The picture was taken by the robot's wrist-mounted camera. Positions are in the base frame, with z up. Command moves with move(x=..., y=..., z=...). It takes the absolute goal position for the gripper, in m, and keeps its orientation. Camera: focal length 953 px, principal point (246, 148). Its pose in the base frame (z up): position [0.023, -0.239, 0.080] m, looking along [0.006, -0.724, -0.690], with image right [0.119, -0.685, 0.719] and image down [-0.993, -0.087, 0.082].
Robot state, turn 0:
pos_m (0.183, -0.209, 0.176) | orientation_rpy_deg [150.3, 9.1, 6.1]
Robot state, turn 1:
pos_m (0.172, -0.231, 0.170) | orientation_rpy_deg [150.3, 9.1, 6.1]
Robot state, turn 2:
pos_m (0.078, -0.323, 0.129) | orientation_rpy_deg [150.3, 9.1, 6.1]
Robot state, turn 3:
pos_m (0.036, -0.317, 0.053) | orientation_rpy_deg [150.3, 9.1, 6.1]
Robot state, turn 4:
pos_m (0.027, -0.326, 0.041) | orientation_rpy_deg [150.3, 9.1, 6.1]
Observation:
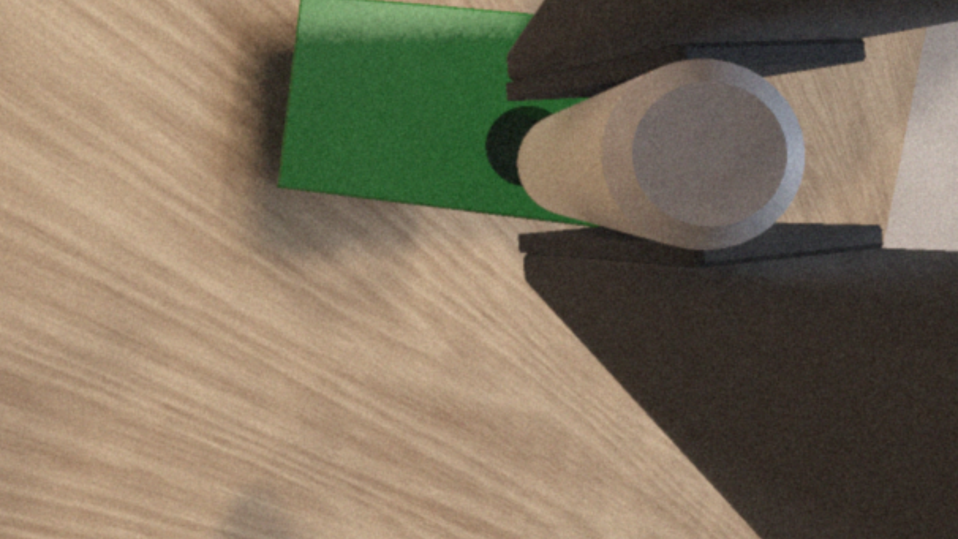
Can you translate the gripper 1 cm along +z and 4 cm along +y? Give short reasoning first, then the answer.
Now at (0.027, -0.326, 0.041)
Move by (0.000, 0.040, 0.010)
x: 0.027 + 0.000 = 0.027
y: -0.326 + 0.040 = -0.286
z: 0.041 + 0.010 = 0.051
Final answer: move(x=0.027, y=-0.286, z=0.051)
